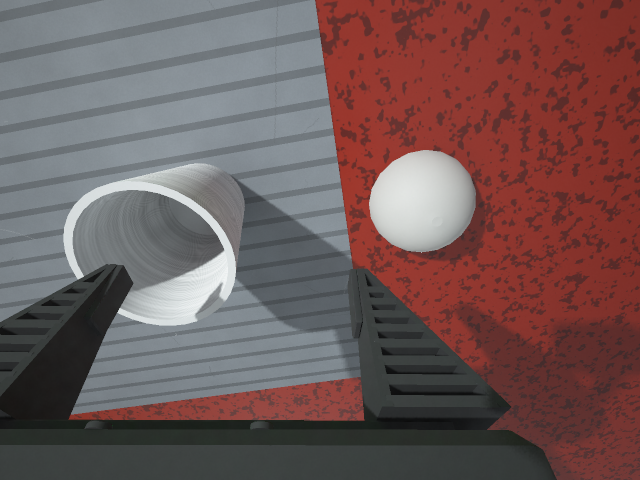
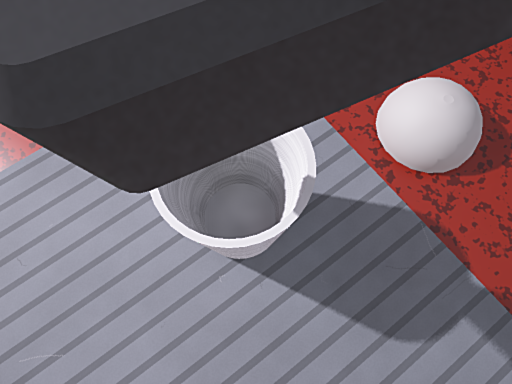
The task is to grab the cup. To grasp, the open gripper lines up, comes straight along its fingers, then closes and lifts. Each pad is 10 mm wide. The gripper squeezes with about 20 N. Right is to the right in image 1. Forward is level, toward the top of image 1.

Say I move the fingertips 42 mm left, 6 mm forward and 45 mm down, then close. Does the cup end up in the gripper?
Yes.

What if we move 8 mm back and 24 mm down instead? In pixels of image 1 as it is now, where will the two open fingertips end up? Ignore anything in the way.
[161, 260] and [342, 263]

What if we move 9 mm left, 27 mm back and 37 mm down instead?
[163, 278] and [322, 280]

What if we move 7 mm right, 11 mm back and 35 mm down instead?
[187, 255] and [355, 258]

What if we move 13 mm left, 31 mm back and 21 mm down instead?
[142, 305] and [314, 307]

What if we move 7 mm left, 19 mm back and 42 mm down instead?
[167, 261] and [326, 264]

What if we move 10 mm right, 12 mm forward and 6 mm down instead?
[157, 238] and [374, 243]

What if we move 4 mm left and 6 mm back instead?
[123, 287] and [338, 290]
